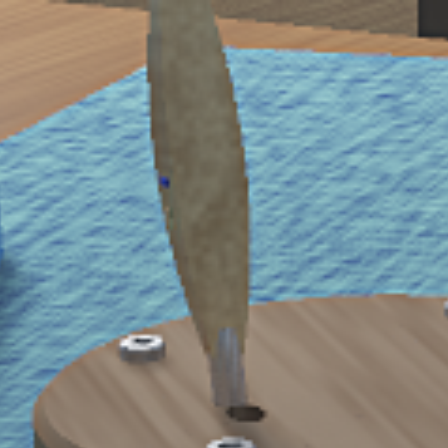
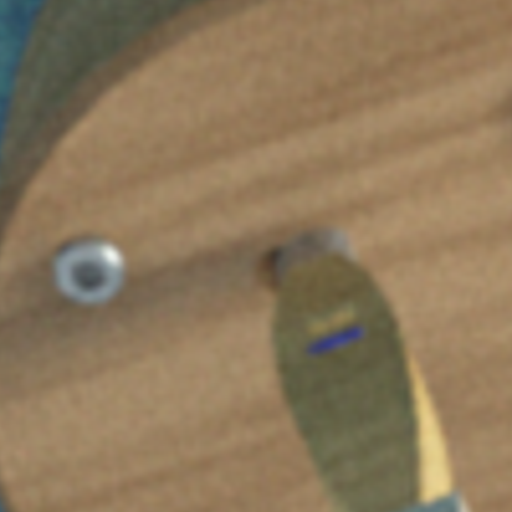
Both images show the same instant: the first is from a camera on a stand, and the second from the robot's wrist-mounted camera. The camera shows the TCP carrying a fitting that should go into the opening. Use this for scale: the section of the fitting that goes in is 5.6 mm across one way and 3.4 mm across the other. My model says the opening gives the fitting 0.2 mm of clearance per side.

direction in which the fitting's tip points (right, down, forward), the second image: [-0.15, -0.55, 0.82]
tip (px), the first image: x=231, y=403
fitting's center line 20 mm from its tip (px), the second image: x=349, y=370
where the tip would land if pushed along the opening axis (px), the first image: x=231, y=409

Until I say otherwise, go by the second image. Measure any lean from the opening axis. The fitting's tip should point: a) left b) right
b

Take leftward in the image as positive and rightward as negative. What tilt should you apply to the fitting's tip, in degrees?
-8°
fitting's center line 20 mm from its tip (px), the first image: x=205, y=206

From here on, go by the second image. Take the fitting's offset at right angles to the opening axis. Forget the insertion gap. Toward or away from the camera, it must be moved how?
Away from the camera

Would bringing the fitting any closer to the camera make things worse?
Yes

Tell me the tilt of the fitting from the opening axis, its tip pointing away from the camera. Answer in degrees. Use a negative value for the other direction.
+6

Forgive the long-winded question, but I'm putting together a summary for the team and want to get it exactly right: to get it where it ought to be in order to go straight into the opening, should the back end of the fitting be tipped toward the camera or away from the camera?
Away
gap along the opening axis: 0.6 mm
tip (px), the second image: x=312, y=250
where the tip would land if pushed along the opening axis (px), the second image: x=312, y=246
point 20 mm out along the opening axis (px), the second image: x=284, y=412
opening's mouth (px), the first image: x=245, y=413
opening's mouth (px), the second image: x=293, y=266

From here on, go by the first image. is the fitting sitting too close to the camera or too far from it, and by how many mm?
too far from the camera, 1.6 mm

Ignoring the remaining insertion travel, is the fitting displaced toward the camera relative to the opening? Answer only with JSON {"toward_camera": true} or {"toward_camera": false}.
{"toward_camera": false}
